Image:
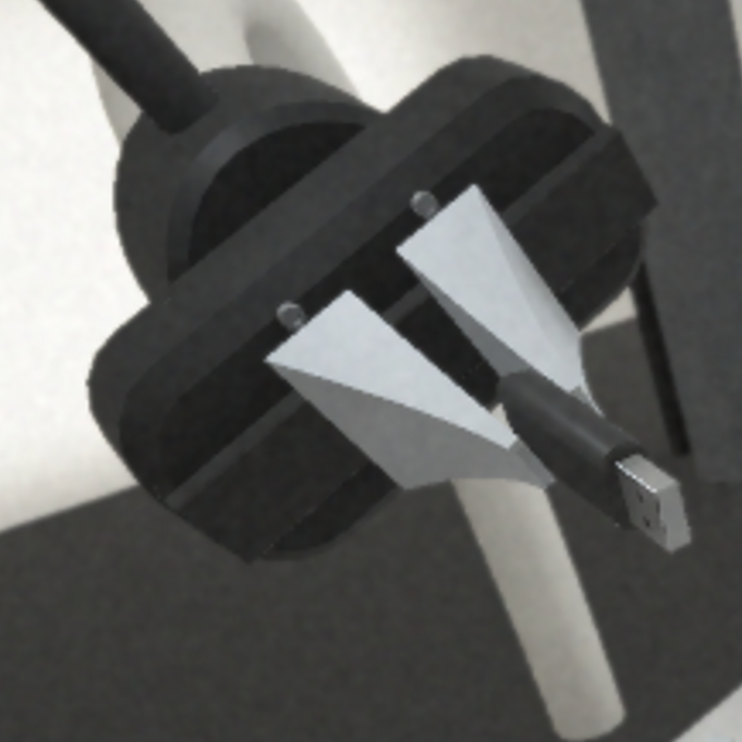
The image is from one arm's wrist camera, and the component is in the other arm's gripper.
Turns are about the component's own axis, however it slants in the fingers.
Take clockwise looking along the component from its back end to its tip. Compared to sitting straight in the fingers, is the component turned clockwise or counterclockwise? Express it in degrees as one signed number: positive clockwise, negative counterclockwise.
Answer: -20.4

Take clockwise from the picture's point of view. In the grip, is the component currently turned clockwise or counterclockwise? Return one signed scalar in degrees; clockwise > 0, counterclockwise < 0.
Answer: 20.4

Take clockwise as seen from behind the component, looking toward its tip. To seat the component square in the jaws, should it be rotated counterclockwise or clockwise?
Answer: clockwise
